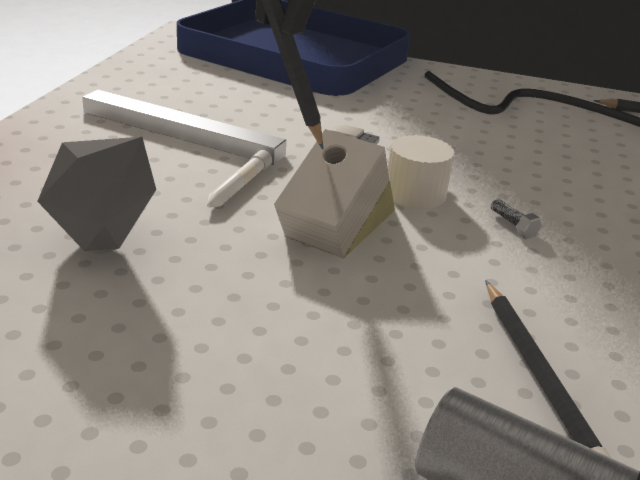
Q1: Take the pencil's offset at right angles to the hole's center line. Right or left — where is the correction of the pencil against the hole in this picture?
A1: Right

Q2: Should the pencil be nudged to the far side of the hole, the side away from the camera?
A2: No

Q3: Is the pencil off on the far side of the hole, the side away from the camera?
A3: Yes

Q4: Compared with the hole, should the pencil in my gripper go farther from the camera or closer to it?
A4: It should go closer to the camera.

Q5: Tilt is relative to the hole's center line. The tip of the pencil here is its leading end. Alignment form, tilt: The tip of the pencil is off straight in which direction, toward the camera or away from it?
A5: The tip is off straight by 12° toward the camera.

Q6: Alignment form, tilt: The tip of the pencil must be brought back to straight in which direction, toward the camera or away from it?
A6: The tip must be brought back 12° away from the camera.

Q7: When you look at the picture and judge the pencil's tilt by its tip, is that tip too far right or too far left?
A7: The tip is too far right.

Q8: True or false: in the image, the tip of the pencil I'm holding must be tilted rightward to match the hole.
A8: False
